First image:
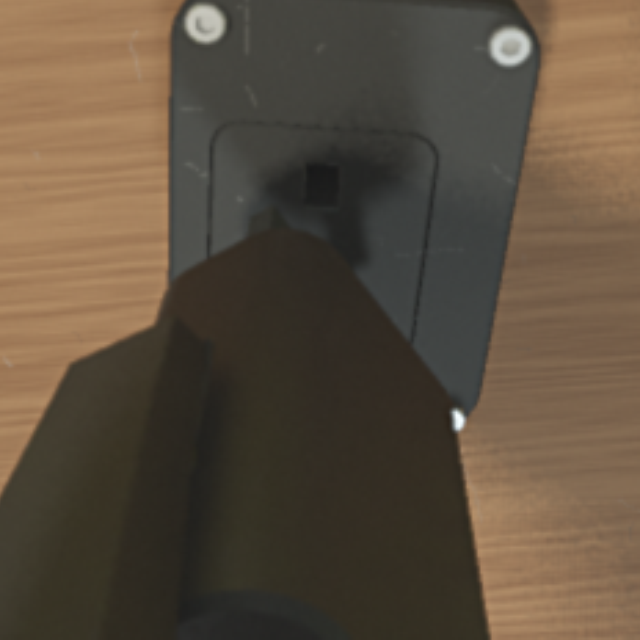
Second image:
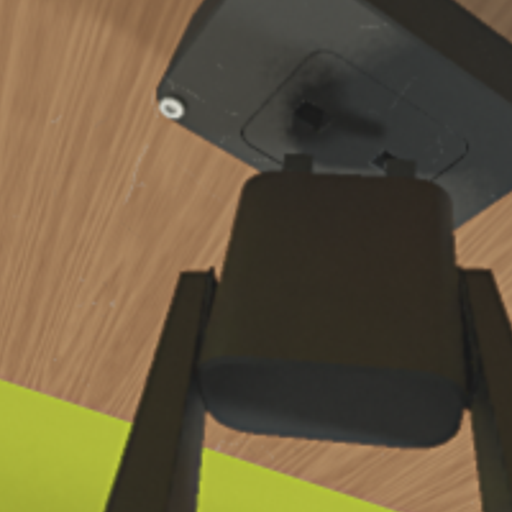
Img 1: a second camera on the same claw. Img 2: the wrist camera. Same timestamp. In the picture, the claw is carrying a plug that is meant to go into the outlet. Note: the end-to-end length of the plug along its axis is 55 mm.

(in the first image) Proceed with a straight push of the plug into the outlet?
Not yet. Twist the plug 37° clockwise, as seen from its tail end. Then guide it straight in.
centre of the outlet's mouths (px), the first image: x=317, y=247
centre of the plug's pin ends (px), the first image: x=315, y=275
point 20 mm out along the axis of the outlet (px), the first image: x=312, y=347
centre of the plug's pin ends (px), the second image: x=349, y=161
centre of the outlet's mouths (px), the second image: x=352, y=141
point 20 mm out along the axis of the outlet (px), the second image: x=344, y=207
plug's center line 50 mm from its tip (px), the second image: x=331, y=378
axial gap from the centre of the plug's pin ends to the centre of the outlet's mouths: 6.5 mm
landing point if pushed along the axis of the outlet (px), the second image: x=352, y=141
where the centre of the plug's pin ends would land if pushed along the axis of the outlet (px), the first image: x=317, y=246

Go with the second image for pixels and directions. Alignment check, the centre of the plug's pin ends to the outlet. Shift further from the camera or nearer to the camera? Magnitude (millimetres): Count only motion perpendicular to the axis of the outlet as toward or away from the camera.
0.0 mm
